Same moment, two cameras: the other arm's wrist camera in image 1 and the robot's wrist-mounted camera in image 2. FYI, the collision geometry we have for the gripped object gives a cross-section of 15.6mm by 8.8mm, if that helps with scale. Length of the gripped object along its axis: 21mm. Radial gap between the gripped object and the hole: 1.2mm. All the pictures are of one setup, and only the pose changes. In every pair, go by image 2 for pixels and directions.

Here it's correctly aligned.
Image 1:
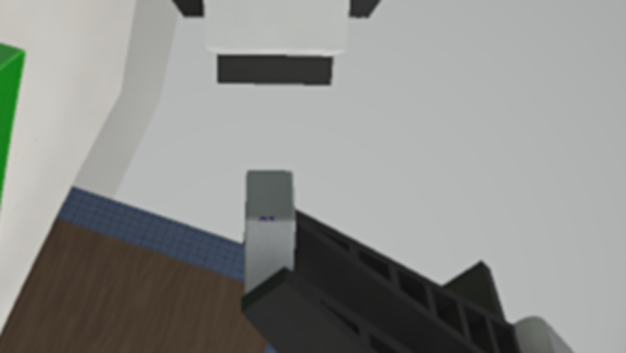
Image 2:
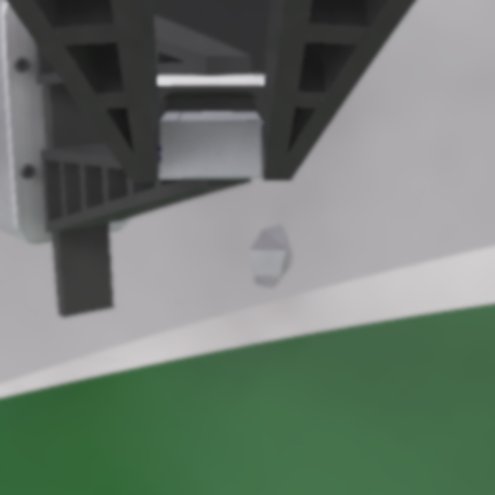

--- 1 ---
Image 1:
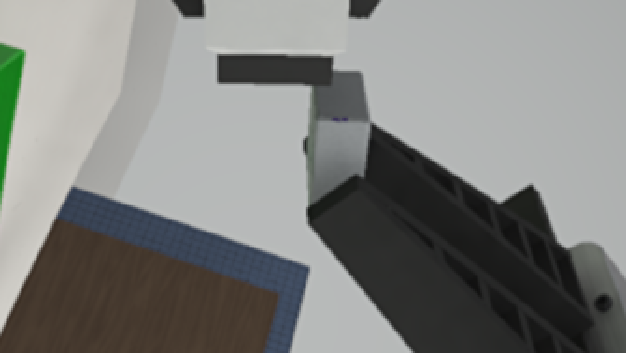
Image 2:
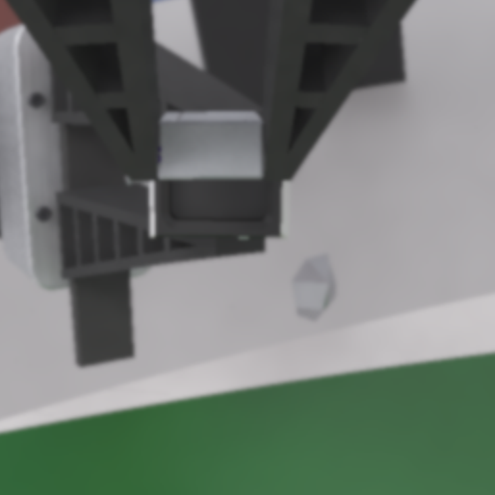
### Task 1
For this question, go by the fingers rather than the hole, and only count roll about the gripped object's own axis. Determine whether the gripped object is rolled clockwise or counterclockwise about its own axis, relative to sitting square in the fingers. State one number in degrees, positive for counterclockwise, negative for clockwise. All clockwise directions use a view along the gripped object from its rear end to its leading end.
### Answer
0.4

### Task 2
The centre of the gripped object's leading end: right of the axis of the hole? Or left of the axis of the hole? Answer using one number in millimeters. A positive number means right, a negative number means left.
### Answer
-0.5

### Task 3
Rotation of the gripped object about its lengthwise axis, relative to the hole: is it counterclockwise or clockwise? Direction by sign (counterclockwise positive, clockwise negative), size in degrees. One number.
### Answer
0.4
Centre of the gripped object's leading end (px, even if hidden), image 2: [210, 136]
